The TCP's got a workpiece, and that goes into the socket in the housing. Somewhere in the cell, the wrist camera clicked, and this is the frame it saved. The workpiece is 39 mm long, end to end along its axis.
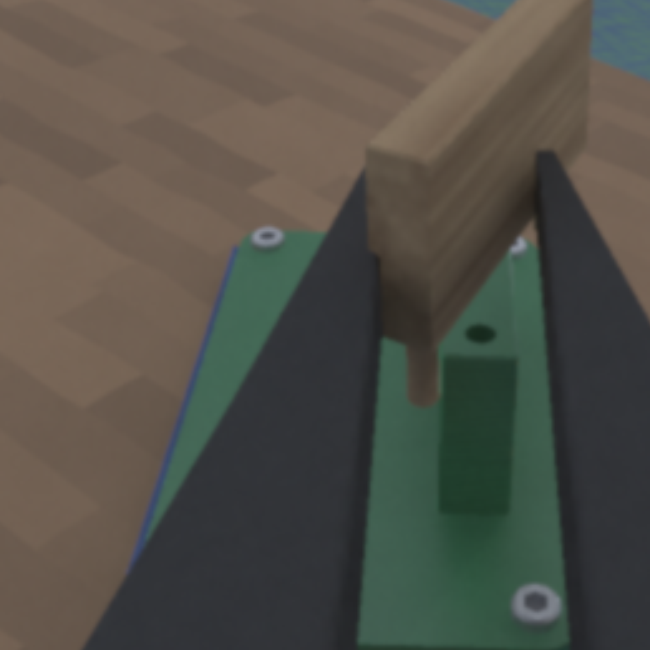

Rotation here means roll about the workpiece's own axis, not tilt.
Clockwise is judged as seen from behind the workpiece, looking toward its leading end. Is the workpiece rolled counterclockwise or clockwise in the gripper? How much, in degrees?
Clockwise, 27 degrees
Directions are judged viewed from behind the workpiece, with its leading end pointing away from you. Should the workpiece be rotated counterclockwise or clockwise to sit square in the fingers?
Counterclockwise
